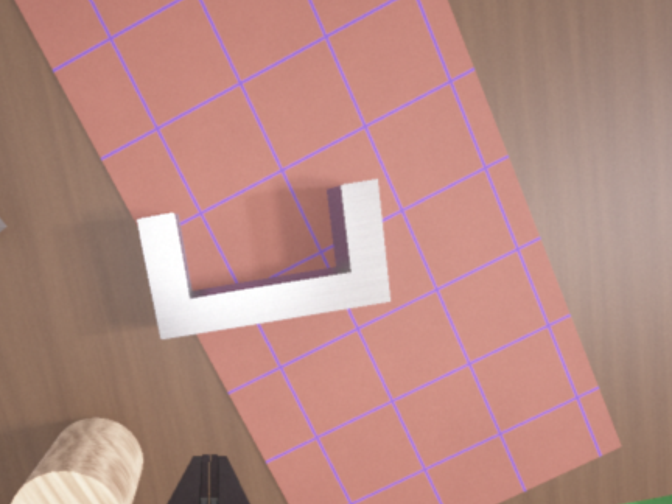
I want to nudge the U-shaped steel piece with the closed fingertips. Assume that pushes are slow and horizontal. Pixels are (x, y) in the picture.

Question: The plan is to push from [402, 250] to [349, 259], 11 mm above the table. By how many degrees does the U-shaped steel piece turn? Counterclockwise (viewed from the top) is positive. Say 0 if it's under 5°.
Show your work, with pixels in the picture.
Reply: In the picture, it goes mostly left.
The center of mass is at [265, 274].
The push's line passes through the center of mass.
Pushing left, through the center of mass, slides it with almost no turn.
Answer: 0
